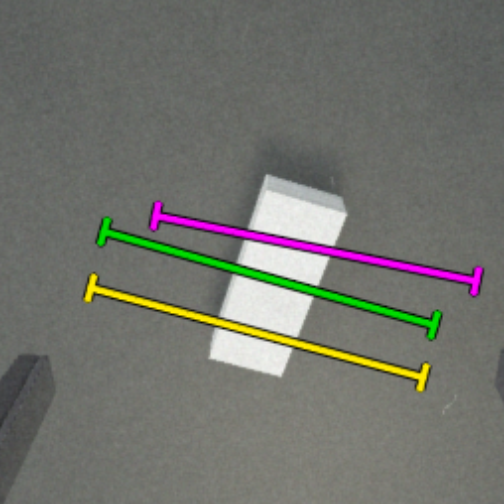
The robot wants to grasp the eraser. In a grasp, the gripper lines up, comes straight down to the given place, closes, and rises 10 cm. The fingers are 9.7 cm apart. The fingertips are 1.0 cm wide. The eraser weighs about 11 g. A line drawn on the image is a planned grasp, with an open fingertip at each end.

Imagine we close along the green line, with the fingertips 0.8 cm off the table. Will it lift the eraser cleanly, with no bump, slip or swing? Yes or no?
Yes
